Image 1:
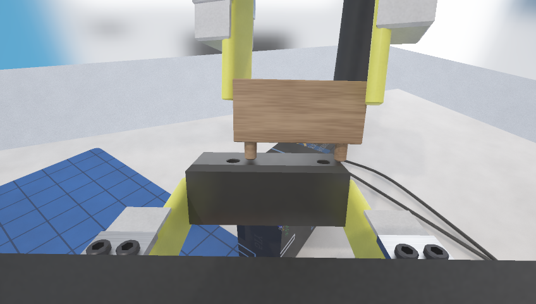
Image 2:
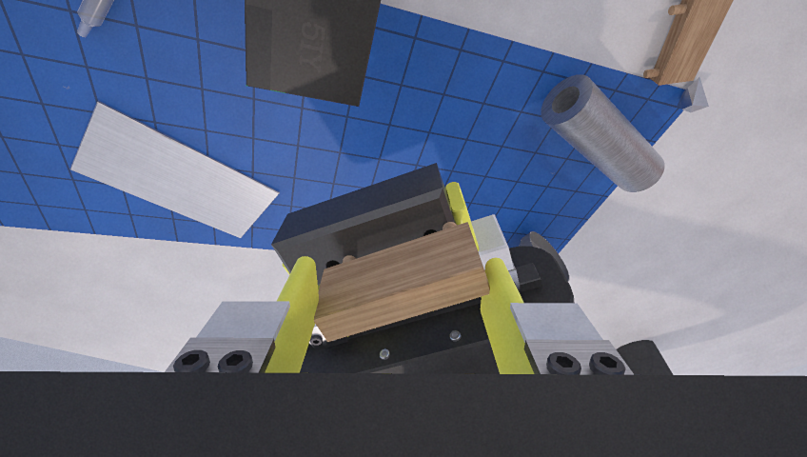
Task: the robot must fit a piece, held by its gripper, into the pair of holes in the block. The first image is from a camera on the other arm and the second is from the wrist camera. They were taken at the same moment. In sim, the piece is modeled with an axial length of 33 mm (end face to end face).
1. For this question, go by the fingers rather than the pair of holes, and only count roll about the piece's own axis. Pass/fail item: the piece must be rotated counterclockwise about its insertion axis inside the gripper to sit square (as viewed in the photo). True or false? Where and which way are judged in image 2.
False

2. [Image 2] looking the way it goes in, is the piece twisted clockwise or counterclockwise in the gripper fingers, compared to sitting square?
counterclockwise

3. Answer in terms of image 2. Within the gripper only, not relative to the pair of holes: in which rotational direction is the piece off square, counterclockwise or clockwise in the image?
Counterclockwise

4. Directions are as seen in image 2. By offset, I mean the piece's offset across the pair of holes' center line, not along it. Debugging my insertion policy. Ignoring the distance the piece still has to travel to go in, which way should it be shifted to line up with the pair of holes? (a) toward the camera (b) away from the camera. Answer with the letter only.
b

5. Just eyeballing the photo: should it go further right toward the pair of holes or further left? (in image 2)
It should go further left.

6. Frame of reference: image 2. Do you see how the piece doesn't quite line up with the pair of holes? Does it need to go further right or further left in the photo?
It needs to go further left.

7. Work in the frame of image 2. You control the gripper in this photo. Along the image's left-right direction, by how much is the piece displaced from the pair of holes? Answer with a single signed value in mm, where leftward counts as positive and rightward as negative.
-6.3 mm
